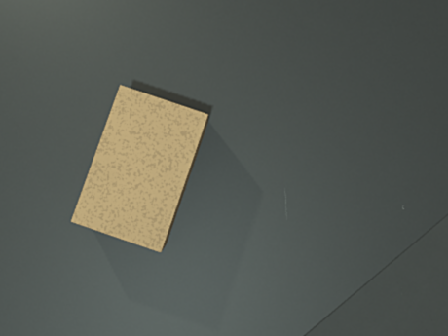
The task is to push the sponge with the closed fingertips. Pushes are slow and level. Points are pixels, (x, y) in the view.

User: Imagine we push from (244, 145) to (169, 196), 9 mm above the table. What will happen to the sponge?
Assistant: It slides, and turns clockwise by about 15° (seen from above).
